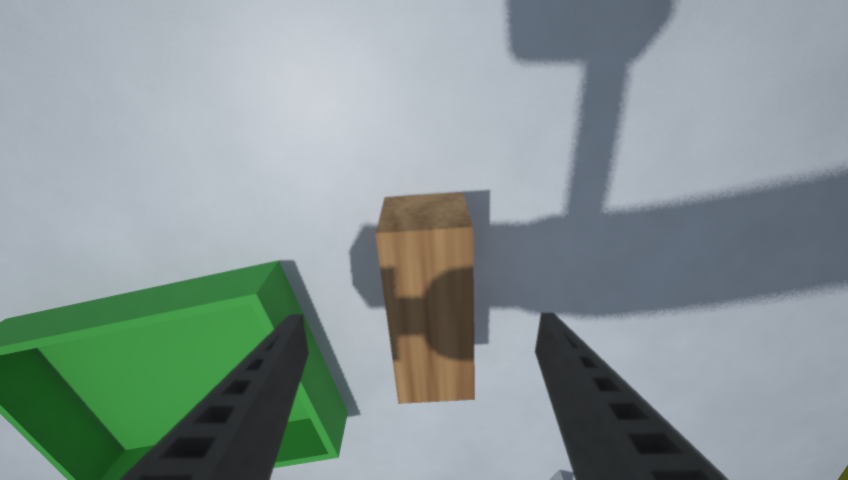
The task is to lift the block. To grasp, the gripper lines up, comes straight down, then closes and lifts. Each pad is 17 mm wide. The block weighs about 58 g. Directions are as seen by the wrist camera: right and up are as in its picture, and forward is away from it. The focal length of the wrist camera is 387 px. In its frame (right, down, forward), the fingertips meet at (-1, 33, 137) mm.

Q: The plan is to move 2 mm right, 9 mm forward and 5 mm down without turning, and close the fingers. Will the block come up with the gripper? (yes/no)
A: no

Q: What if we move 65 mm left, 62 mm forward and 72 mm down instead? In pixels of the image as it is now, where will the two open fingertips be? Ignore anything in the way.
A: (215, 445) and (375, 443)

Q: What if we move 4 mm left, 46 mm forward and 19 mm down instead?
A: (327, 350) and (500, 349)
